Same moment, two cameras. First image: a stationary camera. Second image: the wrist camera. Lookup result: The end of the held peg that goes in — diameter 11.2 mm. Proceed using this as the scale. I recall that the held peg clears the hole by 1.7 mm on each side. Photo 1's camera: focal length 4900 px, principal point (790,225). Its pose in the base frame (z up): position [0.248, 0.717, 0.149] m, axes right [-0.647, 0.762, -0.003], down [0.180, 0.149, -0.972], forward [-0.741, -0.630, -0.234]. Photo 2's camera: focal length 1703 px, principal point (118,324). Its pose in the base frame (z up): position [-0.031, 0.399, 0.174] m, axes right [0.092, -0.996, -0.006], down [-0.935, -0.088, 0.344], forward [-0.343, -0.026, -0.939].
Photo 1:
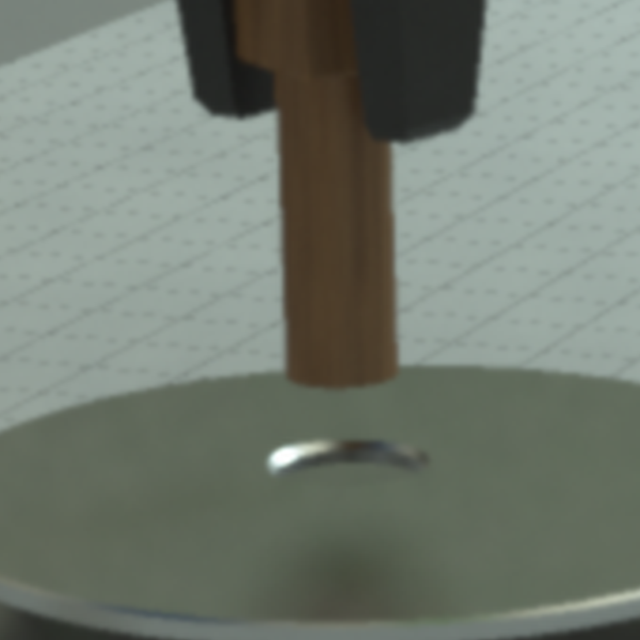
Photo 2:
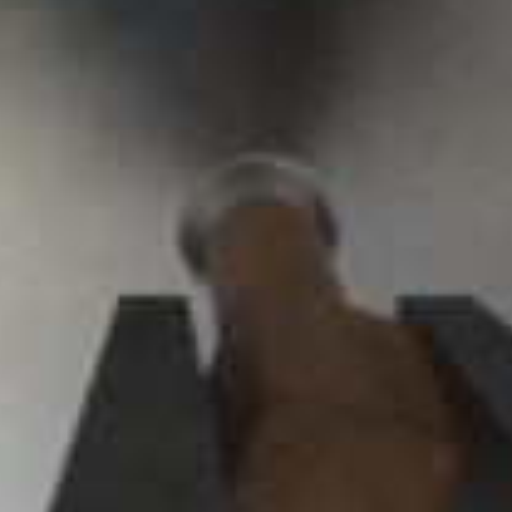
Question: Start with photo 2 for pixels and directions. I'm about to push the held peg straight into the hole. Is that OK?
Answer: Yes. It's lined up and straight, so guide it straight in.
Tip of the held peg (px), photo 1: (342,374)
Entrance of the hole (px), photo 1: (349,462)
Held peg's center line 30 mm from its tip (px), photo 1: (332,75)
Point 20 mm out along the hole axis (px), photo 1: (344,266)
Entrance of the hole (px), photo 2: (258,234)
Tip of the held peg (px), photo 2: (263,253)
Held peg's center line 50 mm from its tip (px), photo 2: (324,482)
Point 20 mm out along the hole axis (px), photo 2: (275,300)
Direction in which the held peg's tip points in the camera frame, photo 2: [0.00, -0.34, 0.94]
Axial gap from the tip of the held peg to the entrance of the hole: 9.3 mm
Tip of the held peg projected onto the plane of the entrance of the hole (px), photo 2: (256,224)
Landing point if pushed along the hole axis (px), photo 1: (344,465)
